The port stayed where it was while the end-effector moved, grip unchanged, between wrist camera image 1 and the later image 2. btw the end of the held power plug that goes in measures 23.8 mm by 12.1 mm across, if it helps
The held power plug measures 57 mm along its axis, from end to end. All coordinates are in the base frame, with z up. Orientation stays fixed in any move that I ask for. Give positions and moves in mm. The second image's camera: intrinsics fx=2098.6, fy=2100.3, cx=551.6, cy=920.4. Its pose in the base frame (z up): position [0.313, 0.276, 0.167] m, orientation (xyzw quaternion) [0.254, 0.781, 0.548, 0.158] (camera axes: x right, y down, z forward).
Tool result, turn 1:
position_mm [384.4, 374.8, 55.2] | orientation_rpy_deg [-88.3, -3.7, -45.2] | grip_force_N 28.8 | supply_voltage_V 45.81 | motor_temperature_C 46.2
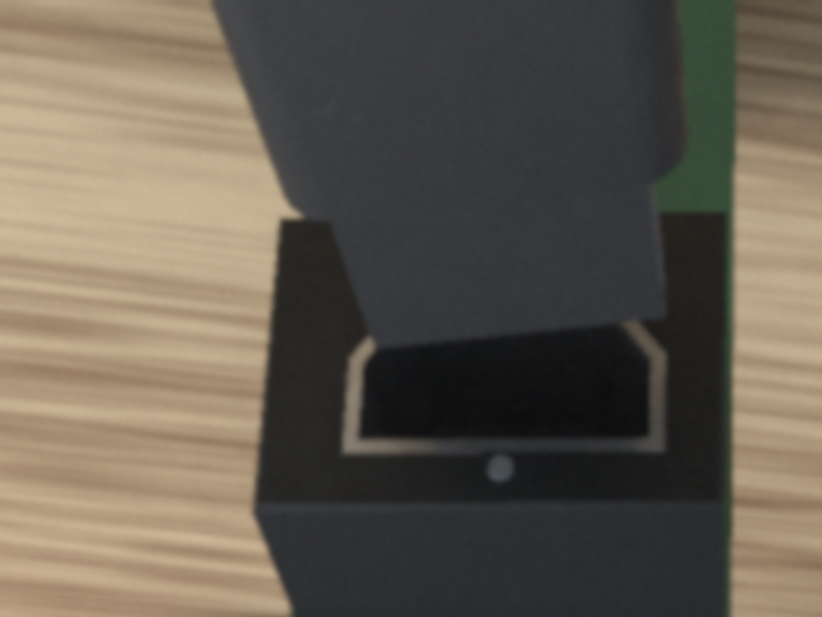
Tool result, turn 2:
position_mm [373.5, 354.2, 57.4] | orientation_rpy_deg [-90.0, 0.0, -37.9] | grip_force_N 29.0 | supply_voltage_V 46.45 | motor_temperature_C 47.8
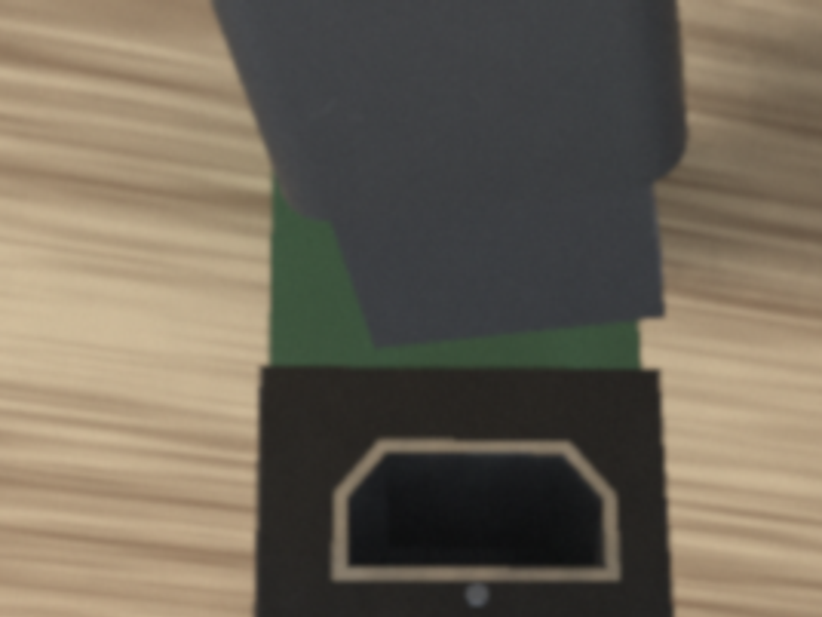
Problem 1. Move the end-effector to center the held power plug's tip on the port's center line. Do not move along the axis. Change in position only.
[2.3, -1.8, 3.6]
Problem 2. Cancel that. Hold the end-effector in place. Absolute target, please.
[373.5, 354.2, 57.4]
